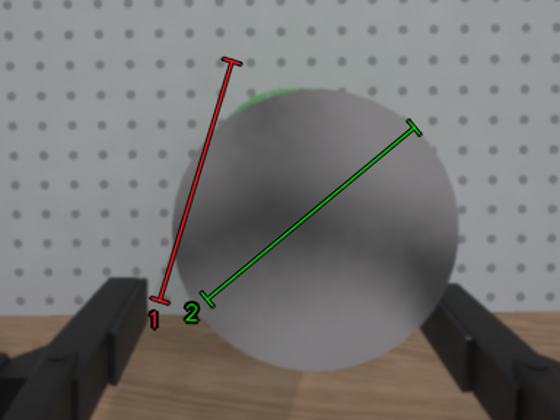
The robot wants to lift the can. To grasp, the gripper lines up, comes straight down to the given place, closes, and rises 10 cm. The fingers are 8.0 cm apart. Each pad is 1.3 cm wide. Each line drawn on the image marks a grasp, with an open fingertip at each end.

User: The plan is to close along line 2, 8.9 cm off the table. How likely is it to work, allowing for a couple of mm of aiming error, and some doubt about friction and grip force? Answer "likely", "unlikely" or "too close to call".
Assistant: likely
